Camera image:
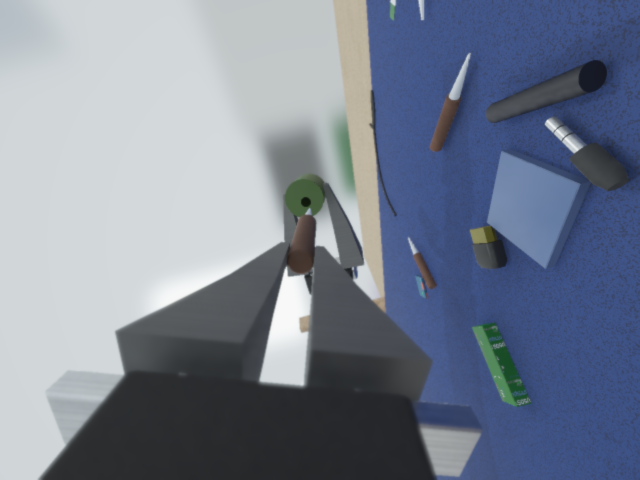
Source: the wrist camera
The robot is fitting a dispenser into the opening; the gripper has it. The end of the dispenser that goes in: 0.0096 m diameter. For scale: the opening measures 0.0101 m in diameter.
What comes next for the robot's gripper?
Tilt the dispenser's tail end 5.3° left, pivoting on its leading end. Move the dispenser 8 mm left and 1 mm toward the top of the picture. Then push it straight in.
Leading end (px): x=309, y=209
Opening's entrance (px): x=305, y=202
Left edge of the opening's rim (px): x=300, y=201
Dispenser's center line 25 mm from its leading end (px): x=308, y=217
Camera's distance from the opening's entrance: 25.9 cm
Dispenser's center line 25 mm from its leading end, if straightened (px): x=305, y=217
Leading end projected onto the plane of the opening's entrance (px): x=313, y=202
